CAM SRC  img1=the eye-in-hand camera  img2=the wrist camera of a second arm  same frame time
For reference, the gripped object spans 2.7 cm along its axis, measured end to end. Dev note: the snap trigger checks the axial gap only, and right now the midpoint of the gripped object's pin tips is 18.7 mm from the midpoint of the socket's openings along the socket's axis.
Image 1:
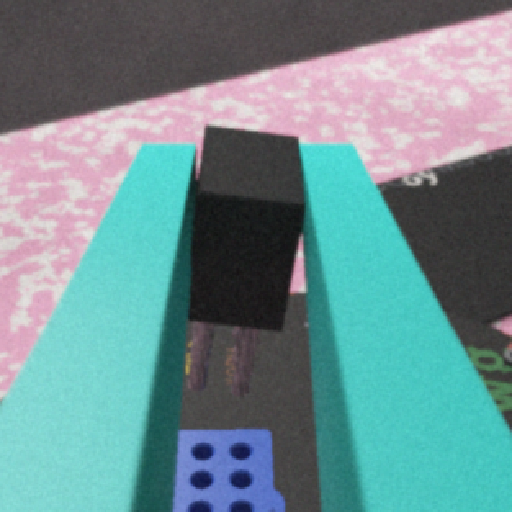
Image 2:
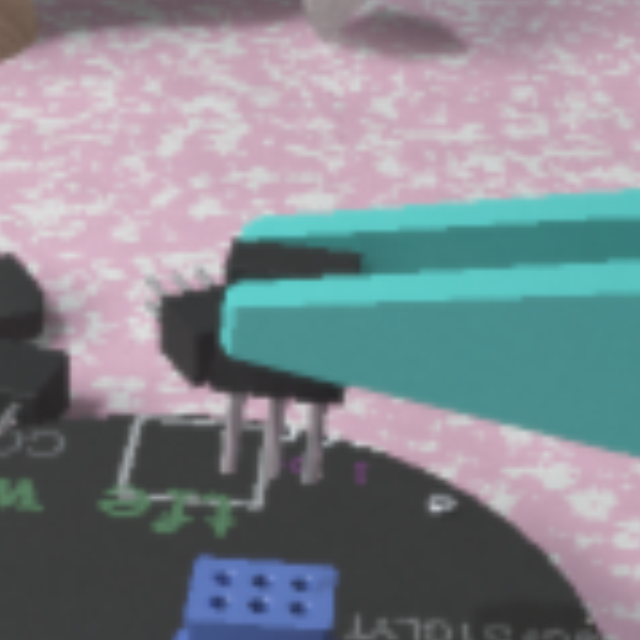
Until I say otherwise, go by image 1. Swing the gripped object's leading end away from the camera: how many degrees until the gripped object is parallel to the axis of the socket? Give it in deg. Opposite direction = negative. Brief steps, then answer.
Leading end at (219, 359)
20 mm back along its center line: (243, 219)
If it were straight, that would be at (217, 214)
The difference has a component of 3.4 px nearer to the camera
At about 4.36 px/mm, that's 3.4 / 4.36 = 0.8 mm
Its back end leans asin(0.8 / 20) = 2° that way, so its leading end points further from the camera
Answer: -2

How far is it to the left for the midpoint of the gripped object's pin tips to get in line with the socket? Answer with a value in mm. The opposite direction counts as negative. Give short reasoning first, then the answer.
Leading end at (219, 359), socket at (221, 479)
Gap along the axis ≈ 18.7 mm
Pushed straight in, it lands at (220, 479)
Its miss has a component of 0.6 px to the left
Scale that way ≈ 7.78 px/mm
Offset = 0.6 / 7.78 = 0.1 mm
Answer: -0.1

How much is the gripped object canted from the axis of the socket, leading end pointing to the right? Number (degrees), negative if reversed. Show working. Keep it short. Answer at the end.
Leading end at (219, 359)
20 mm back along its center line: (243, 219)
If it were straight, that would be at (217, 214)
The difference has a component of 25.6 px to the right
At about 8.84 px/mm, that's 25.6 / 8.84 = 2.9 mm
Its back end leans asin(2.9 / 20) = 8° that way, so its leading end points to the left
Answer: -8

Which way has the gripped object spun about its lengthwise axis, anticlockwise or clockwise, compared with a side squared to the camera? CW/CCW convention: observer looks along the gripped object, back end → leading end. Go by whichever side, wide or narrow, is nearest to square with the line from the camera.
anticlockwise
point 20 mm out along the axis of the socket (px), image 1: (219, 351)
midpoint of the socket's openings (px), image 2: (262, 592)
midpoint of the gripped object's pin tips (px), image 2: (270, 467)
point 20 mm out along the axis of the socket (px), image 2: (271, 457)
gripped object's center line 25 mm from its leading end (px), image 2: (292, 277)
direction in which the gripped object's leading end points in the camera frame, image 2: [-0.12, 0.97, 0.20]
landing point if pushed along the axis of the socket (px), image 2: (262, 593)
